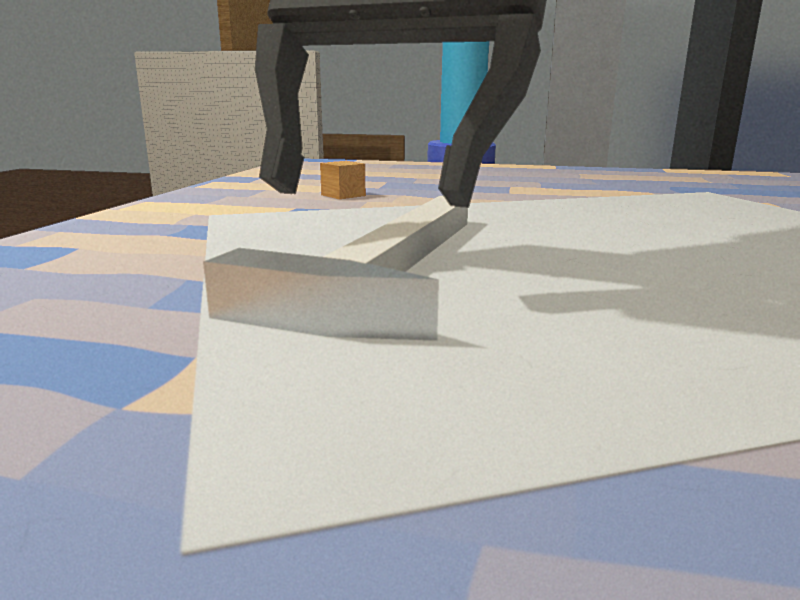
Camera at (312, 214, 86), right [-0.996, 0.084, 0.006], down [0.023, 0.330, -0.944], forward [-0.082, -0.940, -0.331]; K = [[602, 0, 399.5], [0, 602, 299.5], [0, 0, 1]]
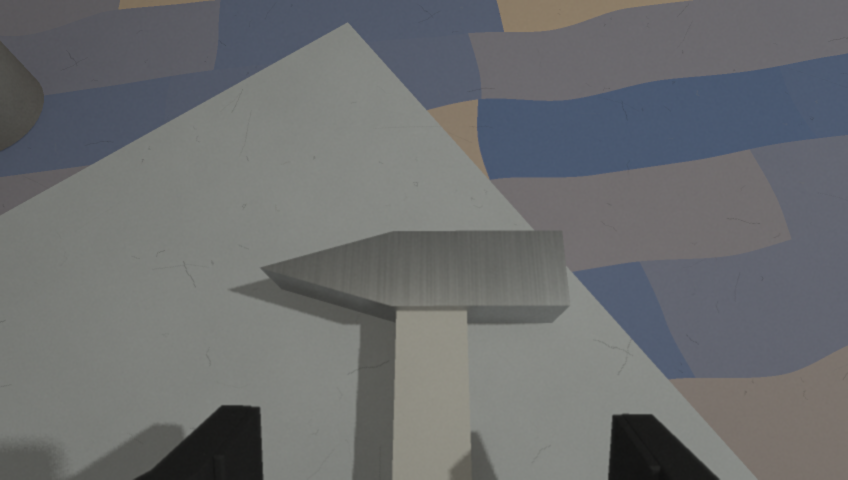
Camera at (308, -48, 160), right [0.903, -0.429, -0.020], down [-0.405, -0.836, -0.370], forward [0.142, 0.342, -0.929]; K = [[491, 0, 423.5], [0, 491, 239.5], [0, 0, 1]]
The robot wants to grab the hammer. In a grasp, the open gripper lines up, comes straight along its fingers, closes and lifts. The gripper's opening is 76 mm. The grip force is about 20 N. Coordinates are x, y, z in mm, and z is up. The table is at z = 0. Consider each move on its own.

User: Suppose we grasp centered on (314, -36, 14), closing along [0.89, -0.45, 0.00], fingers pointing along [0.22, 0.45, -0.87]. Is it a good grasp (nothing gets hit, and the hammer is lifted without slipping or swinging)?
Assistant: Yes.

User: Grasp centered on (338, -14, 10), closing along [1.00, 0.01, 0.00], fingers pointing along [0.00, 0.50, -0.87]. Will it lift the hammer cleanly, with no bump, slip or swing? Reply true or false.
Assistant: true

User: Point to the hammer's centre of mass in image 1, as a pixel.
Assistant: (320, 284)

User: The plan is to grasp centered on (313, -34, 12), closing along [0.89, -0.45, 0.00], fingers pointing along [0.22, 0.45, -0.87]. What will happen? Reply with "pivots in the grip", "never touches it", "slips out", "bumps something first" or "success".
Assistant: success

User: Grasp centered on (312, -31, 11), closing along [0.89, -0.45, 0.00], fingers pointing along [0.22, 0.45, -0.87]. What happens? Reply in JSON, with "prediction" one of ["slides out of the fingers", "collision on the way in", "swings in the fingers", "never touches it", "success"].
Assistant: {"prediction": "success"}

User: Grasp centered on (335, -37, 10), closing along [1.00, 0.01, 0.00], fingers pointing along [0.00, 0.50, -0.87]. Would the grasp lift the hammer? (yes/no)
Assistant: no

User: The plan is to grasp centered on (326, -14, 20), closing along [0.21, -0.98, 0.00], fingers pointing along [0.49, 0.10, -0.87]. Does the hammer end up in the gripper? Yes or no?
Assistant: No

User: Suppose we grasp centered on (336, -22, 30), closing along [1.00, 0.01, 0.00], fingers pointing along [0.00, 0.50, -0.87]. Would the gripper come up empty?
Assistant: Yes

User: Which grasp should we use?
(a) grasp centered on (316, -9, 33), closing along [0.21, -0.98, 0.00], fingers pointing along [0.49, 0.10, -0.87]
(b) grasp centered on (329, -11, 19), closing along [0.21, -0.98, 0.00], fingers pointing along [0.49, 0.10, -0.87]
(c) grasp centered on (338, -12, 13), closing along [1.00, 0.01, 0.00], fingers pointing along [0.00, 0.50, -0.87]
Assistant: (c)

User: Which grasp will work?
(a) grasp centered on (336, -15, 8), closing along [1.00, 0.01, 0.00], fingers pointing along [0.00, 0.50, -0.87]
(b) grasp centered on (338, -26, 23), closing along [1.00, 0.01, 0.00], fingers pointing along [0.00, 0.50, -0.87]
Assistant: (a)
